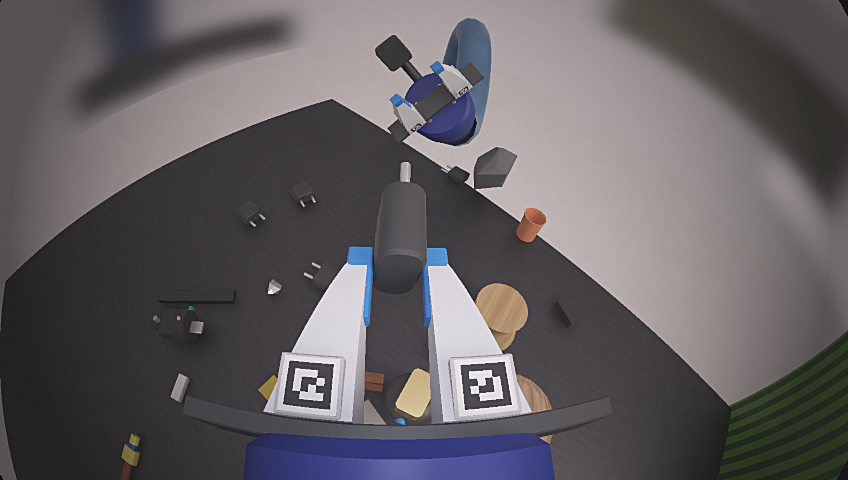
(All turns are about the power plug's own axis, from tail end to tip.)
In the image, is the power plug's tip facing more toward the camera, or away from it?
Away
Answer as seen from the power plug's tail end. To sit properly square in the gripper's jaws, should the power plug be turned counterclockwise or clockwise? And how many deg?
Counterclockwise, 9°
